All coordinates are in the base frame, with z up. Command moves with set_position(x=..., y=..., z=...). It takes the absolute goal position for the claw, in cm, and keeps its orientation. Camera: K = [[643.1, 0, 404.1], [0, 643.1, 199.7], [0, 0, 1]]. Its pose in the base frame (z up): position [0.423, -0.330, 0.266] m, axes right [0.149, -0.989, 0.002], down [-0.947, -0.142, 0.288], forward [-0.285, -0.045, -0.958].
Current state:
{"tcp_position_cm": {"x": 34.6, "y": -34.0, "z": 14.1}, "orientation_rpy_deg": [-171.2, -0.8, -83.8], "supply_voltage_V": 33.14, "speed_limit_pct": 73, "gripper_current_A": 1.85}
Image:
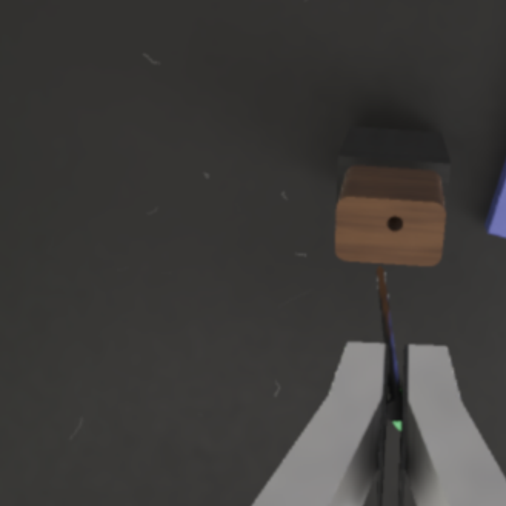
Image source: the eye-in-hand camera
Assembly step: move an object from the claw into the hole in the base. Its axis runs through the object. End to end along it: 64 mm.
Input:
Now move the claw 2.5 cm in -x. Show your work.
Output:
Now at {"x": 34.6, "y": -34.0, "z": 14.1}
Move by {"x": -2.5, "y": 0.0, "z": 0.0}
x: 34.6 - 2.5 = 32.1
y: -34.0 + 0.0 = -34.0
z: 14.1 + 0.0 = 14.1
So: set_position(x=32.1, y=-34.0, z=14.1)

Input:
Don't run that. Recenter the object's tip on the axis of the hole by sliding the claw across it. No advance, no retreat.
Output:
set_position(x=35.7, y=-34.3, z=14.2)
